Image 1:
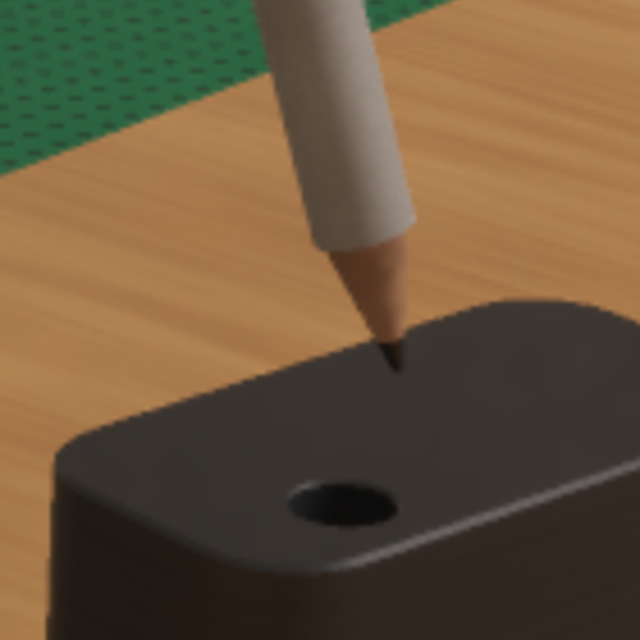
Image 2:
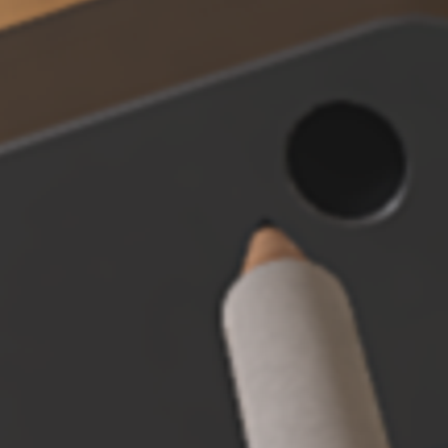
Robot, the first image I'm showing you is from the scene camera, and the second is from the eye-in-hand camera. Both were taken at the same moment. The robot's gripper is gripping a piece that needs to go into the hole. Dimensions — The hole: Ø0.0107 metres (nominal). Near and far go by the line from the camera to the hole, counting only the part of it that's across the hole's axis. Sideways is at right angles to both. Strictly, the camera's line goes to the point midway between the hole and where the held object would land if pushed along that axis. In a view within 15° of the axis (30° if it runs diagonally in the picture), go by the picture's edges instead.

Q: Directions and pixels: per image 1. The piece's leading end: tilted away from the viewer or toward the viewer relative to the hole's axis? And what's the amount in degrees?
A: 2 deg toward
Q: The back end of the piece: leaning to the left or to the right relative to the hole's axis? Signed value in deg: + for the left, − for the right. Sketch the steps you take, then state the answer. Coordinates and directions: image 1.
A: Leading end at x=398, y=371
30 mm back along its center line: x=328, y=84
If it were straight, that would be at x=421, y=79
The difference has a component of 92.7 px to the left
At about 10.57 px/mm, that's 92.7 / 10.57 = 8.8 mm
Its back end leans asin(8.8 / 30) = 17° that way, so its leading end points to the right
So: 17
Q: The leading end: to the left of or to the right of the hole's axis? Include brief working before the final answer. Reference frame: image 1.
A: Leading end at x=398, y=371, hole at x=342, y=503
Gap along the axis ≈ 13.0 mm
Pushed straight in, it lands at x=389, y=492
Its miss has a component of 45.7 px to the right
Scale that way ≈ 10.17 px/mm
Offset = 45.7 / 10.17 = 4.5 mm
So: right
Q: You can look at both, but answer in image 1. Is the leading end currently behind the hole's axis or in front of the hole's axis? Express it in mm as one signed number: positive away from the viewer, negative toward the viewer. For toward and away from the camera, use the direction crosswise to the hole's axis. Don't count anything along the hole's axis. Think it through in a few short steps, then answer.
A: Image 1: leading end at x=398, y=371, hole at x=342, y=503
Image 2: leading end at x=264, y=223, hole at x=346, y=163
Let g be the gap along the axis, d the offset away from image 1's camera, and s the offset to the right in image 1
s ≈ 4.5 mm
In image 1 it looks 13.2 mm out along the axis: 0.91 g + 0.41 d = 13.2
In image 2 it looks 7.2 mm out along the axis: 0.34 g + 0.94 d - 0.07 s = 7.2
Solving: g = 13.0 mm, d = 3.3 mm
So: 3.3
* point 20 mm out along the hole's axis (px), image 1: x=356, y=314
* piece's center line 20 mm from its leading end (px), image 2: x=295, y=349
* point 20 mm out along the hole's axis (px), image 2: x=318, y=243
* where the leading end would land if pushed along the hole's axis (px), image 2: x=285, y=172
